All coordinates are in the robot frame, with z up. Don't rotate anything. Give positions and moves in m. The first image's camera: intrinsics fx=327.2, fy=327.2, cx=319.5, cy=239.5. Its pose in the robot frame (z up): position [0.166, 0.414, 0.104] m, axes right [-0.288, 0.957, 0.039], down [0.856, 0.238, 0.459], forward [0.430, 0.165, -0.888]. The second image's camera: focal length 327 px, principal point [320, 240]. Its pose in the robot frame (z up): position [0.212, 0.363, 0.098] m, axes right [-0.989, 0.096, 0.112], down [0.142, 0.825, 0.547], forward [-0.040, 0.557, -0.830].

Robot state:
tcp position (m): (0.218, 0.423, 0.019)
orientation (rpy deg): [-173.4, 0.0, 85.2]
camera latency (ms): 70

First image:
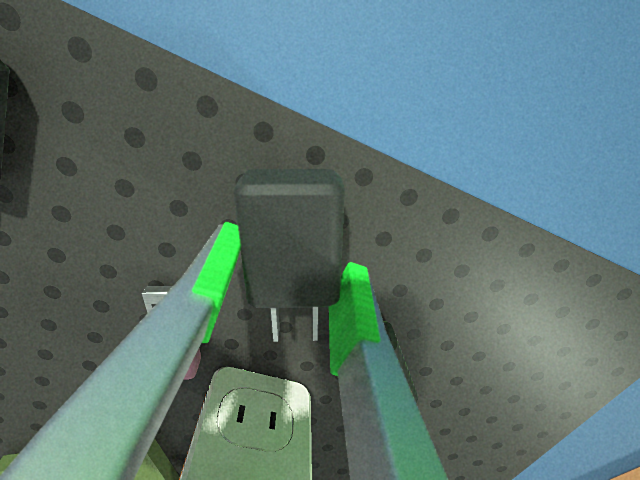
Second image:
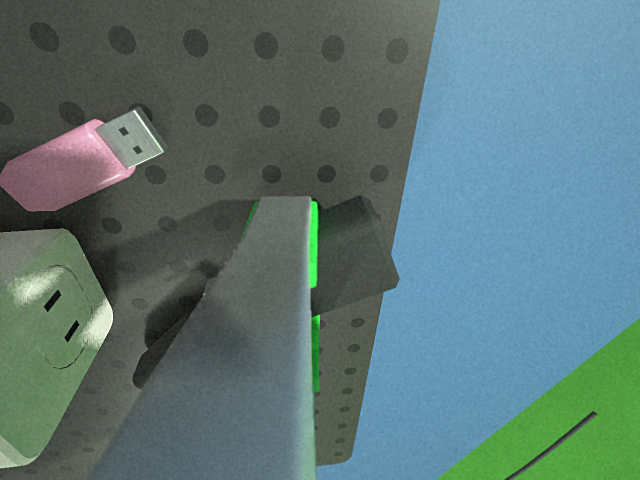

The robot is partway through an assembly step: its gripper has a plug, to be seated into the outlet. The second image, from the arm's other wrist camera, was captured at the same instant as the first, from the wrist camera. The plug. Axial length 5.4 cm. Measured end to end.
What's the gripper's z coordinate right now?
0.019 m
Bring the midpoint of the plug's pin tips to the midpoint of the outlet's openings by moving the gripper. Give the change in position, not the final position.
(0.044, -0.004, 0.000)
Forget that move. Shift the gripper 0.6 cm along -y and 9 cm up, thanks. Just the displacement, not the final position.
(0.000, -0.006, 0.090)
